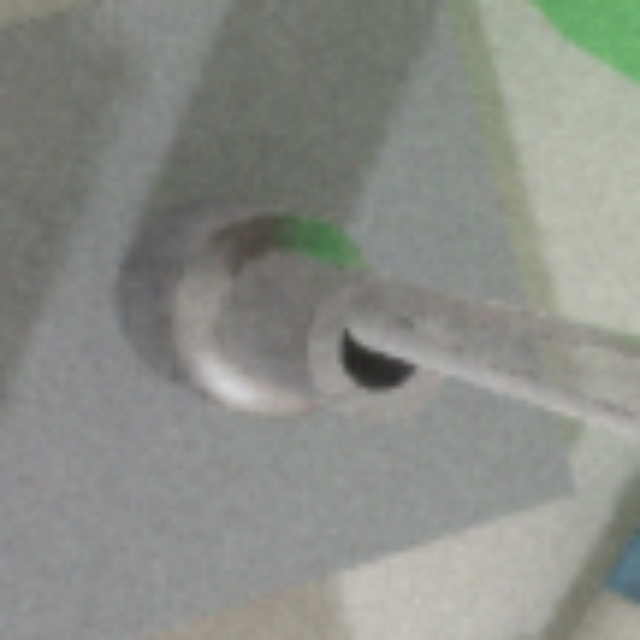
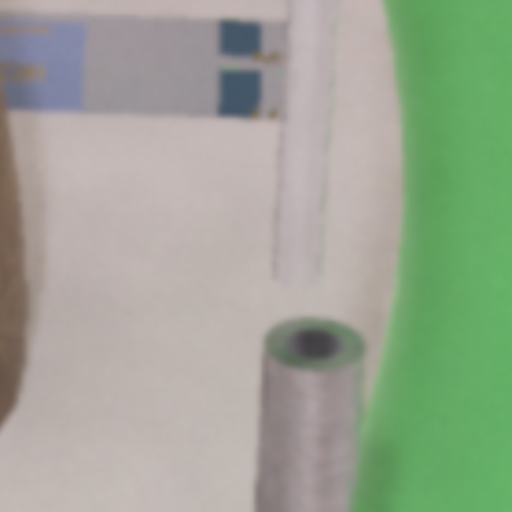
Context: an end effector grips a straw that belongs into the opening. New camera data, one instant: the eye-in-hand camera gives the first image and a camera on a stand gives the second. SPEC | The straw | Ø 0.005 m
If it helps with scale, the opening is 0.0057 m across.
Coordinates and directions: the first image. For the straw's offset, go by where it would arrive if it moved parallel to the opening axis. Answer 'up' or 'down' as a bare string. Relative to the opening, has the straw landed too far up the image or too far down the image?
up

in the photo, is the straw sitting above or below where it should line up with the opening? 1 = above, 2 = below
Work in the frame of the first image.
1

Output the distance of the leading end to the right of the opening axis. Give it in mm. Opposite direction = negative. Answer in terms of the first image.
-1.3

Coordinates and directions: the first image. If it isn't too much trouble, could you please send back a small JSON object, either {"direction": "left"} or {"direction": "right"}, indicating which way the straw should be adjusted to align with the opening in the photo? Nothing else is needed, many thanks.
{"direction": "right"}
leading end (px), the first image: (382, 313)
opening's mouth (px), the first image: (380, 349)
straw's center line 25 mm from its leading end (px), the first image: (483, 342)
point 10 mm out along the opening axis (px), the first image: (417, 361)
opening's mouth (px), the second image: (314, 343)
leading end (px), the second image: (296, 276)
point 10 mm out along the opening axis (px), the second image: (320, 252)
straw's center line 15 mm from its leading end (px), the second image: (305, 138)
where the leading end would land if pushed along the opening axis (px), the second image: (293, 329)
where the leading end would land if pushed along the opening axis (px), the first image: (361, 307)

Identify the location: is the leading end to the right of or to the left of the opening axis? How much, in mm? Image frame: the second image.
left, 2.1 mm

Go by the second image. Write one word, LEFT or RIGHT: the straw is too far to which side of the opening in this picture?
LEFT
